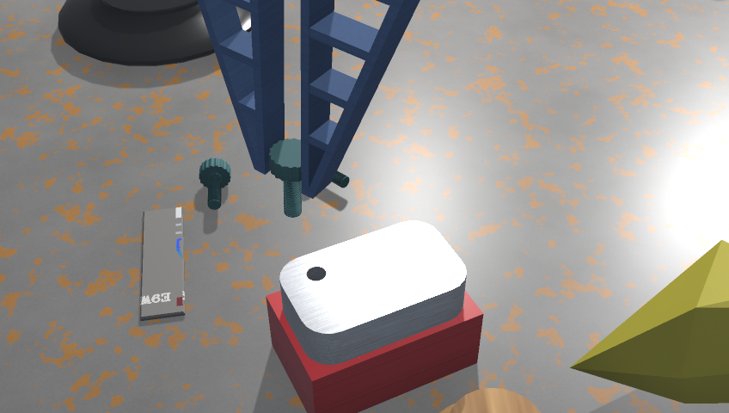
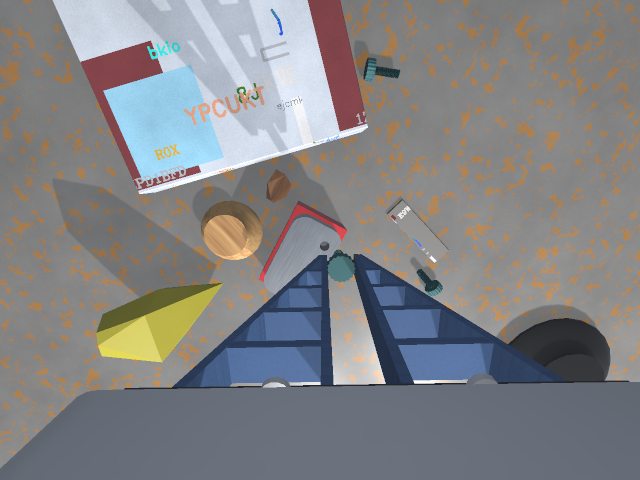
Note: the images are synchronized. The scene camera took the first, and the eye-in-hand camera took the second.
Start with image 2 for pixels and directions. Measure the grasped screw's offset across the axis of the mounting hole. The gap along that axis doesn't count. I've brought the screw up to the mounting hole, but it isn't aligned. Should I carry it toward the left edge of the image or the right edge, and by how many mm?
The left edge, 7 mm

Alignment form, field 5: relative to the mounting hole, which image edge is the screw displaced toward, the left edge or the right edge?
Right edge

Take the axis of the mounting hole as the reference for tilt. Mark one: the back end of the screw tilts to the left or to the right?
left

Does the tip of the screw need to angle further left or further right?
Further left

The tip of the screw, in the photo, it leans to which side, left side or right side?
right
